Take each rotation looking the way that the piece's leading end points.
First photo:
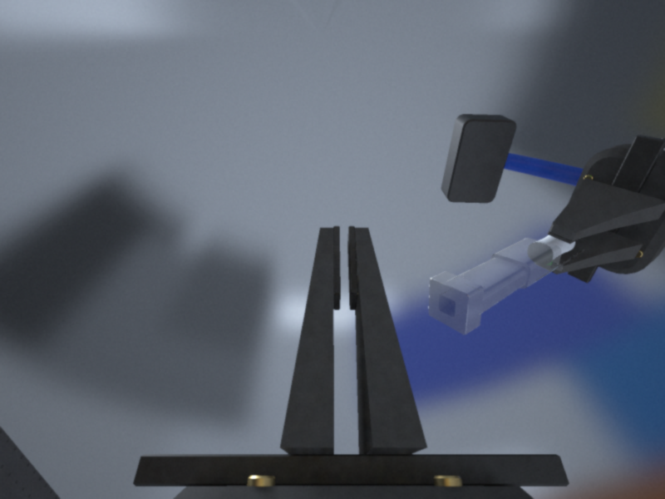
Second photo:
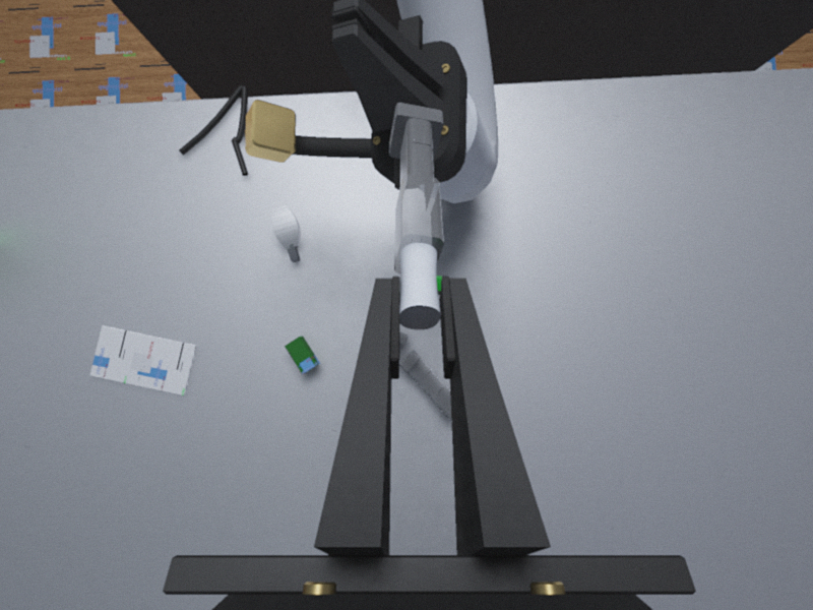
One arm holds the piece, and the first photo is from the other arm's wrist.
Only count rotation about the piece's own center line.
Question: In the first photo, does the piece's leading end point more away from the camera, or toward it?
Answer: toward
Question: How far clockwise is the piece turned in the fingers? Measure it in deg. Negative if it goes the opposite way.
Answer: +11
